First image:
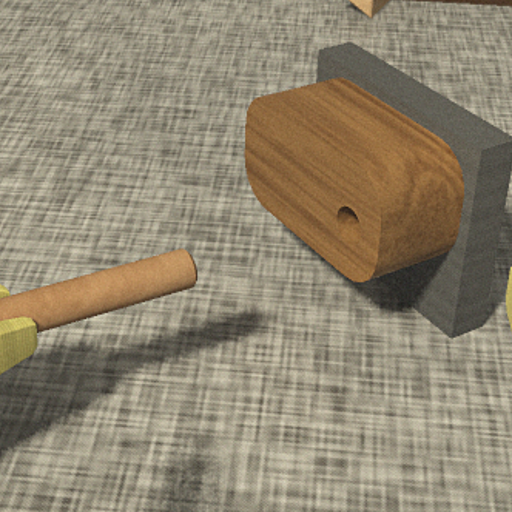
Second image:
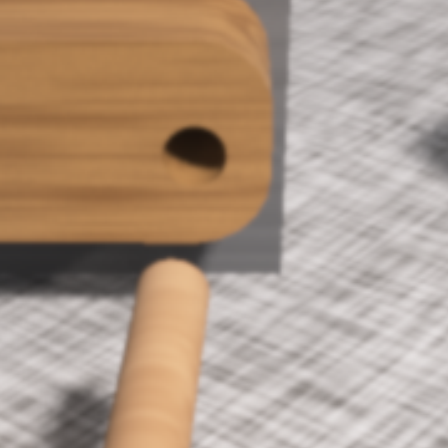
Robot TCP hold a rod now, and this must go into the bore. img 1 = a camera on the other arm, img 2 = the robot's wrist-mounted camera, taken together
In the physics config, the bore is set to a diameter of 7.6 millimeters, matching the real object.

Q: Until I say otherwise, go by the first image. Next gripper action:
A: Swing the rod's back end 3 degrees nearer to the camera, pivoting on its tip. Shift the rod 1.6 mm toward the bottom of the picture. Then guide it straight in.
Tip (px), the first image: (190, 267)
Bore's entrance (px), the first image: (348, 225)
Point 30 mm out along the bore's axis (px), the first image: (209, 270)
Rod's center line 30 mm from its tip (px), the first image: (25, 313)
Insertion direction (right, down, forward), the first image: [0.86, -0.27, 0.44]
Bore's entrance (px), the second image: (194, 156)
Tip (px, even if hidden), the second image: (174, 289)
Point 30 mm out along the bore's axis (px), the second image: (188, 282)
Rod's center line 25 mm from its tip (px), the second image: (148, 438)
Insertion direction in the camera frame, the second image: [0.03, -0.57, 0.82]
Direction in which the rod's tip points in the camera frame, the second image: [0.09, -0.58, 0.81]
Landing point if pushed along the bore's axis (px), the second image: (183, 148)
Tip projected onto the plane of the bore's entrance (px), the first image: (345, 218)
